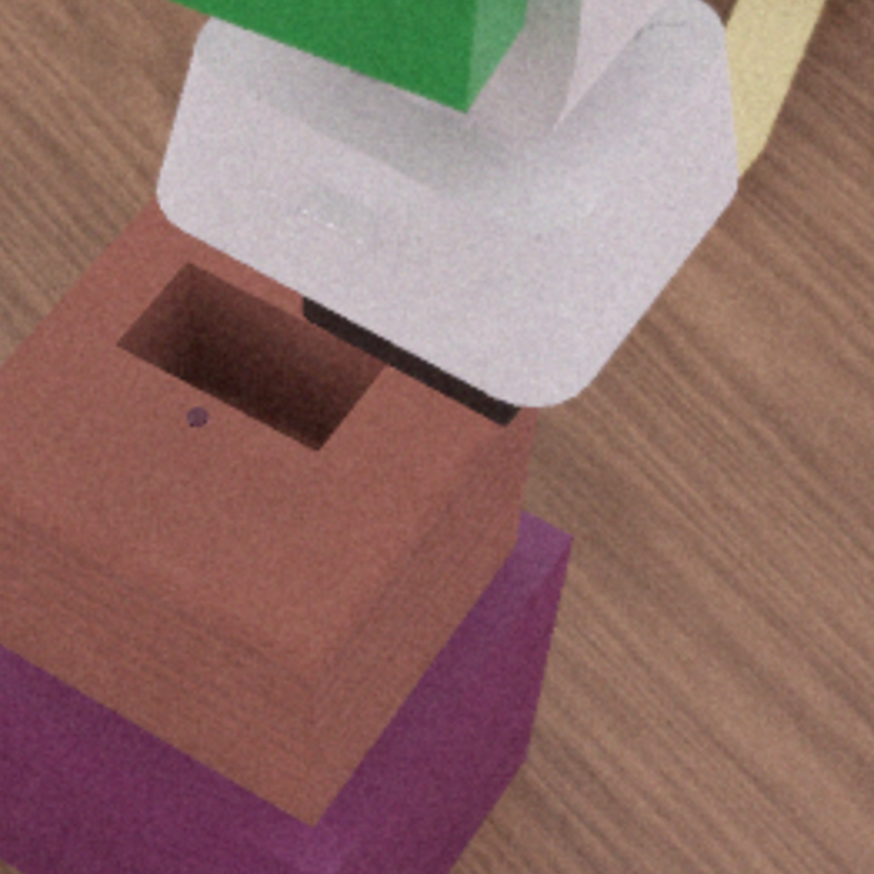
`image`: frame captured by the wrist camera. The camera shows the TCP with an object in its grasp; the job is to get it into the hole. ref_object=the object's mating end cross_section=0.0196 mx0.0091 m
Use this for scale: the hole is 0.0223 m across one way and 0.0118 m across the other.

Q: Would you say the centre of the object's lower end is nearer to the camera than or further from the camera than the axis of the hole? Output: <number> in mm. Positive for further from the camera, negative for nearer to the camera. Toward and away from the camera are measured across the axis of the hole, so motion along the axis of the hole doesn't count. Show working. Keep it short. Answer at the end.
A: Leading end at (433, 338), hole at (250, 354)
Gap along the axis ≈ 18.9 mm
Pushed straight in, it lands at (421, 475)
Its miss has a component of 118.2 px nearer to the camera
Scale that way ≈ 8.95 px/mm
Offset = 118.2 / 8.95 = 13.2 mm
Answer: -13.2
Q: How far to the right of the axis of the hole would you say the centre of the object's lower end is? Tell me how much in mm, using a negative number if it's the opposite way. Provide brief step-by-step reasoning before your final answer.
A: Leading end at (433, 338), hole at (250, 354)
Gap along the axis ≈ 18.9 mm
Pushed straight in, it lands at (421, 475)
Its miss has a component of 173.5 px to the right
Scale that way ≈ 11.06 px/mm
Offset = 173.5 / 11.06 = 15.7 mm
Answer: +15.7
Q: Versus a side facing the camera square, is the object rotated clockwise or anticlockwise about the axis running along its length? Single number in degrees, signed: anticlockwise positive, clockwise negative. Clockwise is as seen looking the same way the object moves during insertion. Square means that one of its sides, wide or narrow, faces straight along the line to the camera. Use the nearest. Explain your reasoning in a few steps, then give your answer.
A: Across its leading end, its midline runs from (338, 287) to (532, 390)
Square to the camera, that would run from (318, 329) to (549, 347)
So it's rolled about 29° clockwise
Answer: -29
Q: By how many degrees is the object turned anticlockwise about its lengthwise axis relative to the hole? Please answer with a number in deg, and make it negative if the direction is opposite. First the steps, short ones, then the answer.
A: Across its leading end, its midline runs from (338, 287) to (532, 390)
Matched to the hole, that would run from (336, 289) to (533, 388)
So it's rolled about 1° clockwise
Answer: -1
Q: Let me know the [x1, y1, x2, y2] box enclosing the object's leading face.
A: [308, 253, 560, 427]
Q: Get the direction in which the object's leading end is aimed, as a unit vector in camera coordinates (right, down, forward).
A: [0.01, 0.45, 0.89]
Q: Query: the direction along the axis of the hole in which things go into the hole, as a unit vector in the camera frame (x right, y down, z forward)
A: [0.01, 0.45, 0.89]
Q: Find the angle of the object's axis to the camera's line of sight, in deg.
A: 39
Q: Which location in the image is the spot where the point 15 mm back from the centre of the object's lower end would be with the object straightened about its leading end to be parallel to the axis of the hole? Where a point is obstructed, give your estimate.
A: (445, 207)
